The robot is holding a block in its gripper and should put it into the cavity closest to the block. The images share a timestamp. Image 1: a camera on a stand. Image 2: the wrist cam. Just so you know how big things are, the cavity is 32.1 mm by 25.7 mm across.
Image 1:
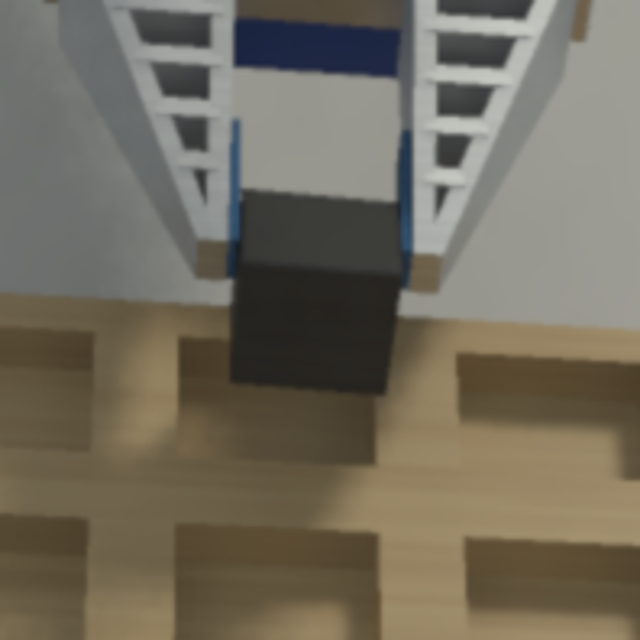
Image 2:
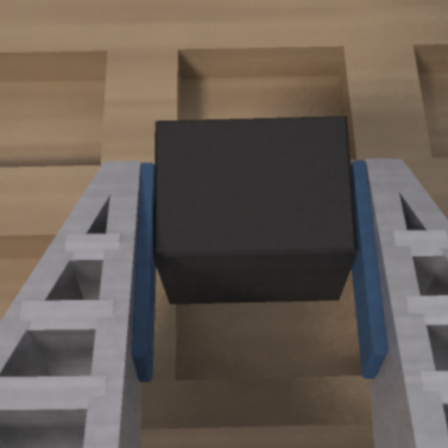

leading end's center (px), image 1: (307, 354)
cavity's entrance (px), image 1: (276, 401)
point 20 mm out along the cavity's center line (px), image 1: (284, 313)
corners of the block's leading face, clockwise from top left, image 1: (232, 312), (380, 325), (382, 396), (231, 383)
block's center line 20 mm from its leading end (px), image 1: (319, 251)
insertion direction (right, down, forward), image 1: [-0.13, 0.52, 0.84]
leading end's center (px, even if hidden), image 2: (252, 243)
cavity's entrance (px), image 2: (274, 300)
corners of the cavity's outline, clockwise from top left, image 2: (176, 231), (364, 227), (382, 375), (175, 380)
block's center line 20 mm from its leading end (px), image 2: (252, 194)
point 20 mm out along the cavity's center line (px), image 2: (281, 246)
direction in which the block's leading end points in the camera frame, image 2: [0.02, 0.37, 0.93]
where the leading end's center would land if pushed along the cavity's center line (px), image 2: (250, 282)
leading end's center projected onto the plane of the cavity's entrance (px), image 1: (300, 417)
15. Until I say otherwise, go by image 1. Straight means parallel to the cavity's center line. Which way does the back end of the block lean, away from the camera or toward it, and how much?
Away from the camera, 8 degrees.
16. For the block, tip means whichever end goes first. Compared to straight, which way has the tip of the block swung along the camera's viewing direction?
Toward the camera
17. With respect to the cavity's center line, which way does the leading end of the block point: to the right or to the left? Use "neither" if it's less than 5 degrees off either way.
neither
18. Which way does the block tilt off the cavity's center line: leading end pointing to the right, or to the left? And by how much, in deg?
left, 1 degree
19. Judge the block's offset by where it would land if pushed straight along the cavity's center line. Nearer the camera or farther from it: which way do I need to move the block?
Farther from it.
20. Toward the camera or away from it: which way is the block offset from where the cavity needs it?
Toward
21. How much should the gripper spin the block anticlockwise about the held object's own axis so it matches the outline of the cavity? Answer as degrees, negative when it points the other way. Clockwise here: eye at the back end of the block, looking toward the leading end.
1
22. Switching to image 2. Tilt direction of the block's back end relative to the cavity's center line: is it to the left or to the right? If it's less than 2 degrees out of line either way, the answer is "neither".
neither
